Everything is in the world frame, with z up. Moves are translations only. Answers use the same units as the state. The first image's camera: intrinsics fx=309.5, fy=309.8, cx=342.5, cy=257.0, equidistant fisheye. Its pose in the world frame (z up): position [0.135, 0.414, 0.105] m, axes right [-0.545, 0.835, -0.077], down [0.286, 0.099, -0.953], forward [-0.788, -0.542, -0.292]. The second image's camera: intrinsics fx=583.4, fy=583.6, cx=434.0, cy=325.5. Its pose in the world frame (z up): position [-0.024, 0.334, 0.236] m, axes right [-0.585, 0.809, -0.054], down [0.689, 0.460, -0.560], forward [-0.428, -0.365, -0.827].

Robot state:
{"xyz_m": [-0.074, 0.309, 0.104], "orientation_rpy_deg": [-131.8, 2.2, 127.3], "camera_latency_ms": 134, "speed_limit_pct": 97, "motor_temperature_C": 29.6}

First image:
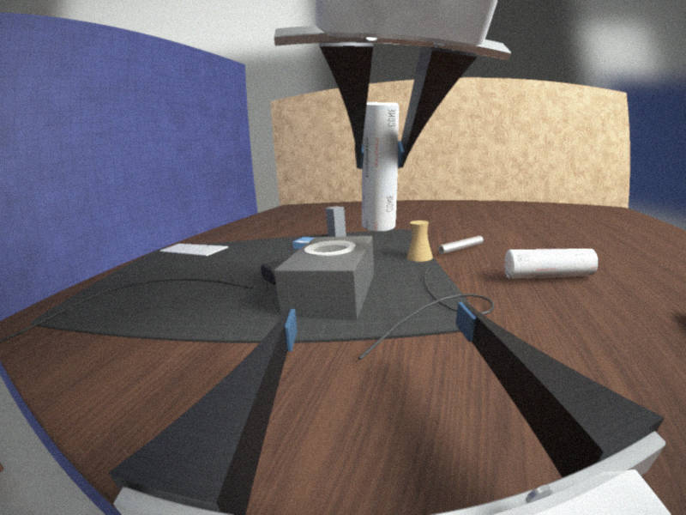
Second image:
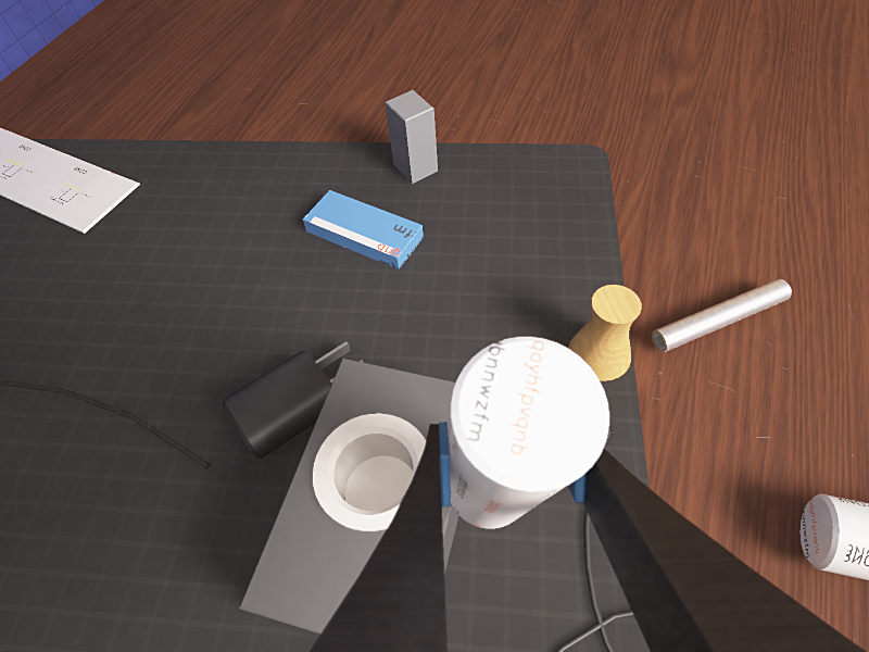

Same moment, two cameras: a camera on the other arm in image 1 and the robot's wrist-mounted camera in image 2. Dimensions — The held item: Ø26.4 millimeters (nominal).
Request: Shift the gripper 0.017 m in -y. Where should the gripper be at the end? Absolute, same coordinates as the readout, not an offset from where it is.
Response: [-0.074, 0.292, 0.104]
